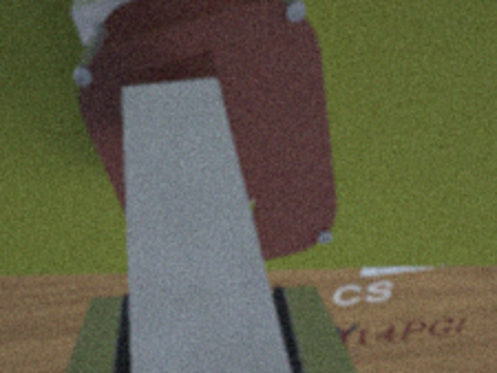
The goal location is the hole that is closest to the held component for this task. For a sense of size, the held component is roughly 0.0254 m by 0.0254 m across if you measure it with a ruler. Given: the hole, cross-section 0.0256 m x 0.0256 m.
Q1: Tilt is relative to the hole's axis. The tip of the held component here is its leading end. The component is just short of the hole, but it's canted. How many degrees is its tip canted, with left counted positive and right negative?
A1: +5°

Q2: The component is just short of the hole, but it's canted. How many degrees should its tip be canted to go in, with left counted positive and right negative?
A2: -5°

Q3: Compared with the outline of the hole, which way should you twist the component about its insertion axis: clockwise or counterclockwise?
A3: Twist it counterclockwise.

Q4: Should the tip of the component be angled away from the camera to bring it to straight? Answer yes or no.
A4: yes

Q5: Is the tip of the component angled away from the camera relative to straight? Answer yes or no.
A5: no

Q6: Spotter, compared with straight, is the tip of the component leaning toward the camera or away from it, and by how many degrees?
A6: Toward the camera, 8°

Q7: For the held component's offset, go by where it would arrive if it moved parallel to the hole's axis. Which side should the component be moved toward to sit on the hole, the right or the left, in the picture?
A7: right

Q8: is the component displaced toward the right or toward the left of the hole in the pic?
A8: toward the left

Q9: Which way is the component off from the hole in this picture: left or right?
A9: left
